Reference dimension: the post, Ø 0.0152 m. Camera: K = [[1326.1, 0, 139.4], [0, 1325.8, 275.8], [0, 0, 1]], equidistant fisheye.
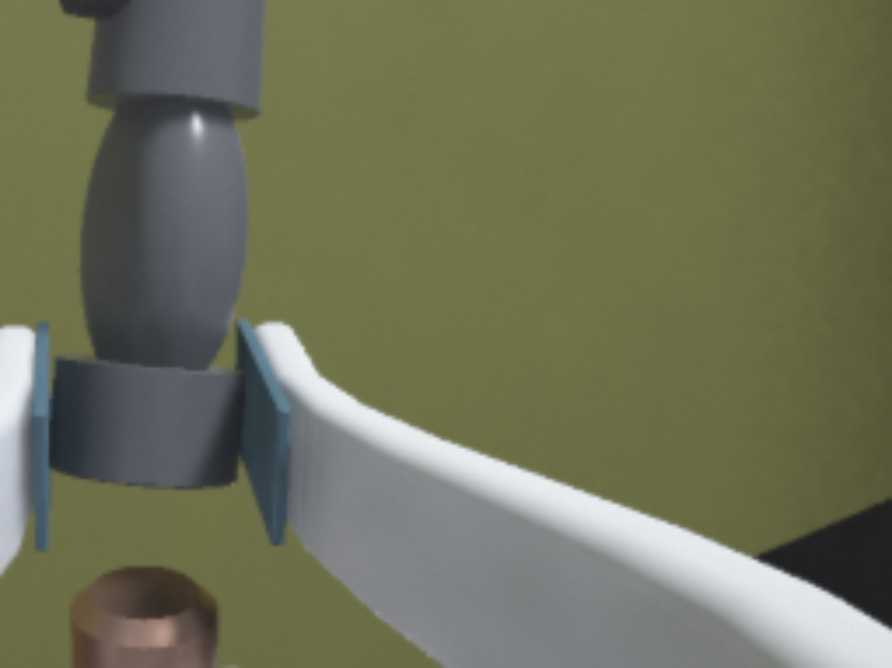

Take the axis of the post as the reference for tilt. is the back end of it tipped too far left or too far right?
right

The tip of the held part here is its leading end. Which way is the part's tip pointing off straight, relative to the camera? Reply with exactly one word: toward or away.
toward

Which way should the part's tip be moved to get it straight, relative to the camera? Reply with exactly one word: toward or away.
away

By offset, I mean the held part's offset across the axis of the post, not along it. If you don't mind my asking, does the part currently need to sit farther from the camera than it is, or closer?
closer

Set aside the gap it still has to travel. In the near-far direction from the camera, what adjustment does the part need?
Move it nearer the camera.

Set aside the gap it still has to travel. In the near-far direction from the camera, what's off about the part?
It's too far from the camera.
